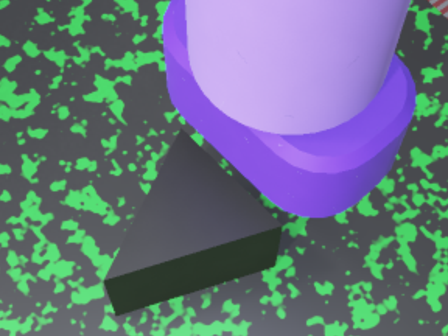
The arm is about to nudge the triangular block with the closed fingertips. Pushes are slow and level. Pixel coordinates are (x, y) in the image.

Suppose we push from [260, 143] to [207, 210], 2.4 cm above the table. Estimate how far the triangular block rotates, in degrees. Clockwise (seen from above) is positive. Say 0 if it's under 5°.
0
